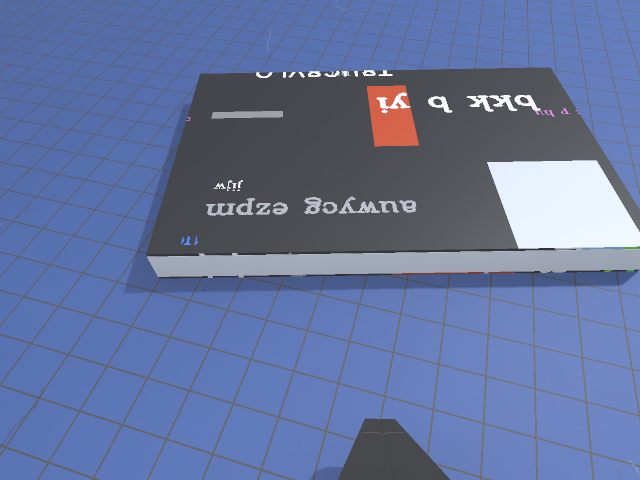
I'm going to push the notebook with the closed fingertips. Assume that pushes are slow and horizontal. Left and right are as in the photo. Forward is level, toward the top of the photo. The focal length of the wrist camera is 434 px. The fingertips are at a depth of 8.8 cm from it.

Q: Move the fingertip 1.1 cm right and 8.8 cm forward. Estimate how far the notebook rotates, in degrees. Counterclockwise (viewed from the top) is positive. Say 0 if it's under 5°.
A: 0
